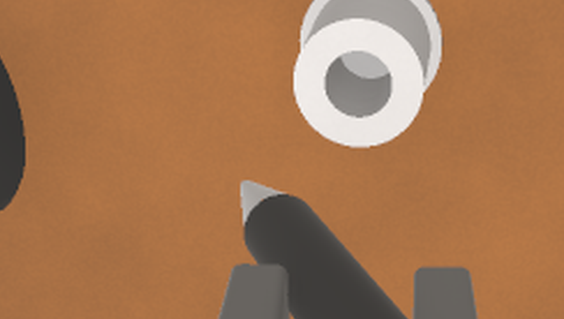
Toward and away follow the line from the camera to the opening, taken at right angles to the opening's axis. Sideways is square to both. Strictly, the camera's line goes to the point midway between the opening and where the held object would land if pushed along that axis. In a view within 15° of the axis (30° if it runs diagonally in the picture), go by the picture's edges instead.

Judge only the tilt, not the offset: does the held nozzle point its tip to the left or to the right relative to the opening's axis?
left
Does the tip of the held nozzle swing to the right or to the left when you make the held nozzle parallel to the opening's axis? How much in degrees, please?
right, 20 degrees
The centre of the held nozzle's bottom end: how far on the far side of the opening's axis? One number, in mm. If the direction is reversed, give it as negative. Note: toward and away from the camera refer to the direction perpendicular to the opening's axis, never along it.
17
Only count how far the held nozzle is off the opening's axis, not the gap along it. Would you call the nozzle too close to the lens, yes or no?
No
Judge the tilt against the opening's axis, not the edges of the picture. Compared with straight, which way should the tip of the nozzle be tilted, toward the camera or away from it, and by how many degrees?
Toward the camera, 13°
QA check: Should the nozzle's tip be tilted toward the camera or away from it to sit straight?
The tip should be tilted 13° toward the camera.
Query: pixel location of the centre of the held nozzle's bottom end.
[246, 186]
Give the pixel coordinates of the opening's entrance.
[358, 84]
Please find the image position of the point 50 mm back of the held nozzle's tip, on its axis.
[333, 299]
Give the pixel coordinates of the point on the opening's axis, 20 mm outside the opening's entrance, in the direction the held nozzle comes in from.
[345, 125]
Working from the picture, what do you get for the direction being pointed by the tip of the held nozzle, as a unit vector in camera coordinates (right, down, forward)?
[-0.29, -0.42, 0.86]
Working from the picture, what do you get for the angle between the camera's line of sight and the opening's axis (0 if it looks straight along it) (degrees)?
19 degrees
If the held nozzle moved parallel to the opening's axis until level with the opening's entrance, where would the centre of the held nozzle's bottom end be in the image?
[264, 146]
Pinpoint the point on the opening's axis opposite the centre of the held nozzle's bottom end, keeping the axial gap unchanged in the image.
[347, 120]
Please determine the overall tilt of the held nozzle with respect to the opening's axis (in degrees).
24 degrees
